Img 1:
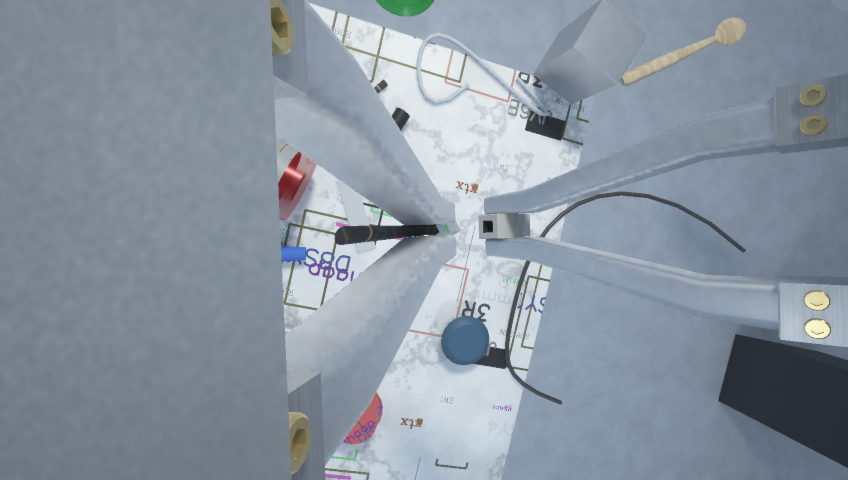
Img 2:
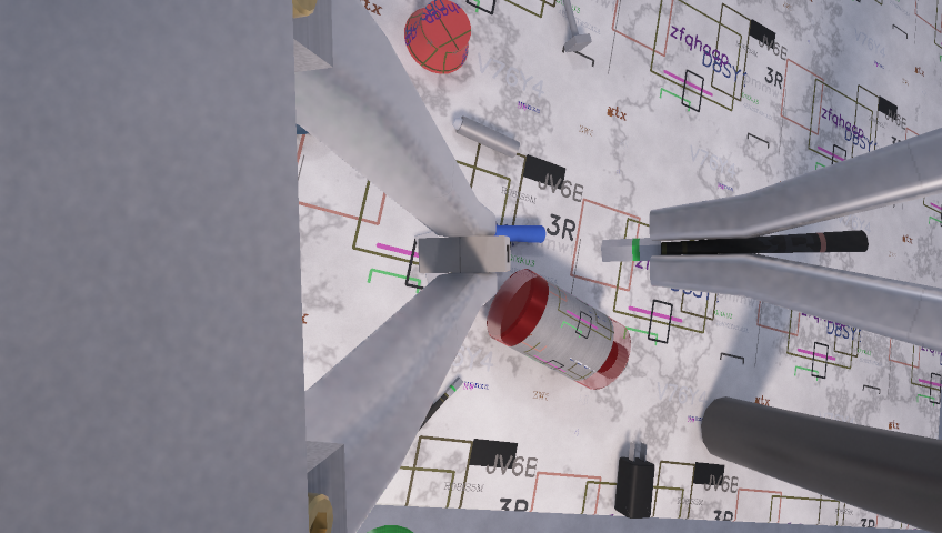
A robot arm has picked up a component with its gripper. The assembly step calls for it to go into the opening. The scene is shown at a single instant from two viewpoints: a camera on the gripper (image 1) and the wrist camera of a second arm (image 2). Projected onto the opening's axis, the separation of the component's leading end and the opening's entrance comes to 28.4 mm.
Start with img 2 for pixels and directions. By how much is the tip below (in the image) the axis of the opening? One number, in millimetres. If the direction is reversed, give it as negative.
-0.2

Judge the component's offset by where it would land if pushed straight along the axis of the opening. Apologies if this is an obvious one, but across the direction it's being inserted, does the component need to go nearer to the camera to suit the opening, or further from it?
further

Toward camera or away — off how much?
3.9 mm toward the camera.

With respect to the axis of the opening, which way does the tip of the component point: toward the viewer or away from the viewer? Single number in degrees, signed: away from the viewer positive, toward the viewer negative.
10.0

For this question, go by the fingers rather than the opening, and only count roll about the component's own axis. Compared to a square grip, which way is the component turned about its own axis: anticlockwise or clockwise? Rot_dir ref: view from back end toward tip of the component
anticlockwise

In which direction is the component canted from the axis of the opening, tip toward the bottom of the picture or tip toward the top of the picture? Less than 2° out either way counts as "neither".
neither

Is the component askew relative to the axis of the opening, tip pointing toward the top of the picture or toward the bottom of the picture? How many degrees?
0.9° down

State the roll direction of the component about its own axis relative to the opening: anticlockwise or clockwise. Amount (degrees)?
26.6° anticlockwise
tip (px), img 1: (453, 228)
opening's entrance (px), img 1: (487, 226)
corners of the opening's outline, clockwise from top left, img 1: (482, 220), (492, 220), (493, 232), (483, 232)
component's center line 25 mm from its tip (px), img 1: (417, 230)
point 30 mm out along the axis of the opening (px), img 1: (443, 228)
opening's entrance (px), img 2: (508, 253)
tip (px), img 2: (602, 250)
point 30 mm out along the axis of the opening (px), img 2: (607, 251)
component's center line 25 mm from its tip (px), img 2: (696, 247)
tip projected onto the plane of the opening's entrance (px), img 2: (506, 253)
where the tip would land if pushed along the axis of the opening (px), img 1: (495, 226)
